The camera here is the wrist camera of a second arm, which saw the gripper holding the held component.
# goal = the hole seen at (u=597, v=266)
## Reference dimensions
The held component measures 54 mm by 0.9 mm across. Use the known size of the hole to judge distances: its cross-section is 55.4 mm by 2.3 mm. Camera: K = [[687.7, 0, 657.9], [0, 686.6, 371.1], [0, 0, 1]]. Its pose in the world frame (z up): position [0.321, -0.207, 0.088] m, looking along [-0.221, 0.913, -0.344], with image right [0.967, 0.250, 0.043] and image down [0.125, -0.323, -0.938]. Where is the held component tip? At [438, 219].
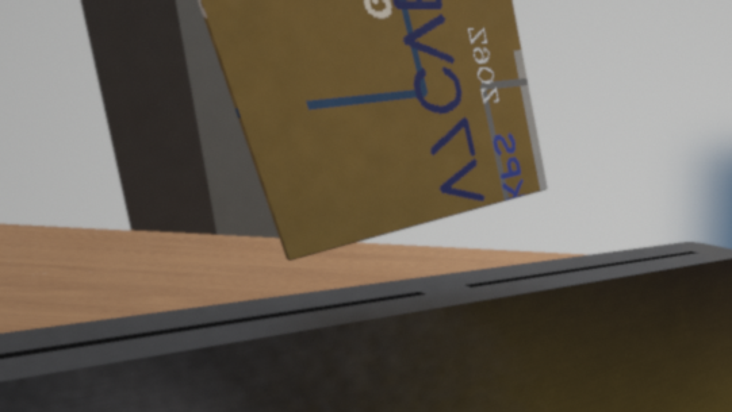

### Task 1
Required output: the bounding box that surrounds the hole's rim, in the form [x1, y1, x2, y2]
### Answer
[464, 251, 698, 287]
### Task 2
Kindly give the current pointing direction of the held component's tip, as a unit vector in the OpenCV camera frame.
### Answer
[0.13, 0.91, 0.38]
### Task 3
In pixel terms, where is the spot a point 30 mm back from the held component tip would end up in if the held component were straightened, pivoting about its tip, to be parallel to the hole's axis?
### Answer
[425, 27]
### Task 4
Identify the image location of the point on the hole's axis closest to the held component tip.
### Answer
[598, 220]
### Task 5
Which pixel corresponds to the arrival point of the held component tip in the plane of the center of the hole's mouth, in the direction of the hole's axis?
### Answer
[441, 268]
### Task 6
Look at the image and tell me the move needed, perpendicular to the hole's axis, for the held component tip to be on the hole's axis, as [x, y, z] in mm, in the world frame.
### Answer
[24.3, 14.0, 0.0]
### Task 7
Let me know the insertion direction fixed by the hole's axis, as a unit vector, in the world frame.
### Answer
[0.00, 0.00, -1.00]
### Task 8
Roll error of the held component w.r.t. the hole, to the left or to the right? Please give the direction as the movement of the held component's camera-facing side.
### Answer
Right
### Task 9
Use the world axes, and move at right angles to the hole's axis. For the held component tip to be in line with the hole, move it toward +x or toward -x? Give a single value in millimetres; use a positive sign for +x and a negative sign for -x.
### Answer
24.3
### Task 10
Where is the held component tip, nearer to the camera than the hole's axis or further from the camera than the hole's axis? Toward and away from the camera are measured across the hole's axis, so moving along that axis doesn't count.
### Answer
Nearer
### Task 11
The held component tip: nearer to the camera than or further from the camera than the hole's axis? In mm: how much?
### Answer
Nearer, 2.3 mm
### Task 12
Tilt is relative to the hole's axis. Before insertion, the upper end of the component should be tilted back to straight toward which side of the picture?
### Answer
Right
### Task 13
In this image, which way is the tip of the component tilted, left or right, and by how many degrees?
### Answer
Right, 10 degrees
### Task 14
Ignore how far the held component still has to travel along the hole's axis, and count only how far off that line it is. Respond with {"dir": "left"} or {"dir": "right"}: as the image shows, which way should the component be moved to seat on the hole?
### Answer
{"dir": "right"}
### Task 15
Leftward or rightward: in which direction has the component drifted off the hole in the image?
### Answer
Leftward
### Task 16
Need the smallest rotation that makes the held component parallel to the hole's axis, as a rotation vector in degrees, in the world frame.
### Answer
[-5, 9, 0]
